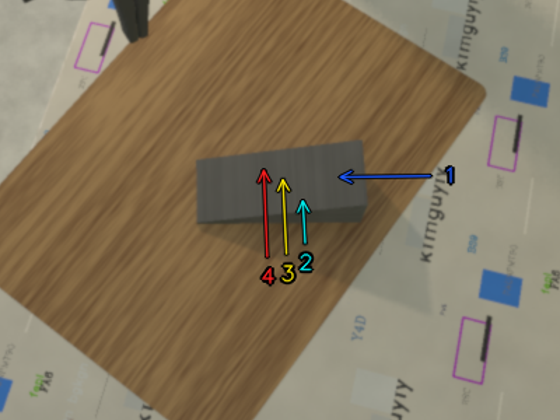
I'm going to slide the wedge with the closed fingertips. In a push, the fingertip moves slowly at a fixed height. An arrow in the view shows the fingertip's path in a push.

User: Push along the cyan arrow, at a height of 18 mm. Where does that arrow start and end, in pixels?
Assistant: From (305, 243) to (302, 200)

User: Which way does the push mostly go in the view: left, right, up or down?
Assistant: up

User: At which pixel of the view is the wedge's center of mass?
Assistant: (301, 185)

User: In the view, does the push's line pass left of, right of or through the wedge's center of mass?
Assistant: Through it

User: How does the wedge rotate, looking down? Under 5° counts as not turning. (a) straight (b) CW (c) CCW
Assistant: a
